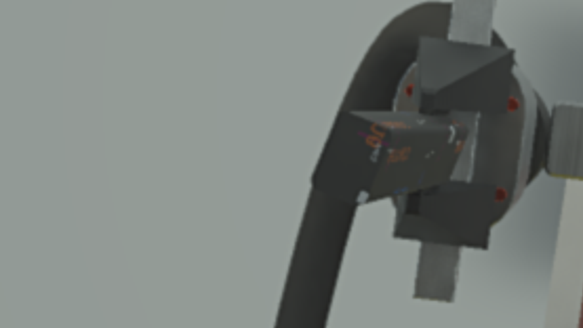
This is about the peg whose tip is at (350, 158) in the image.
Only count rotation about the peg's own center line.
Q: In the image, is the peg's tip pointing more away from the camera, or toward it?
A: toward
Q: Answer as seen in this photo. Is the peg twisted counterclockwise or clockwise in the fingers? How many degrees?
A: clockwise, 15°
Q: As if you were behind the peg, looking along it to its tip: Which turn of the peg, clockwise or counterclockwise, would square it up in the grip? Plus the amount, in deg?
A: clockwise, 15°
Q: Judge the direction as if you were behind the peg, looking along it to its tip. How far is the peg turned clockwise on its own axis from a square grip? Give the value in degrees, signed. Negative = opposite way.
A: -15
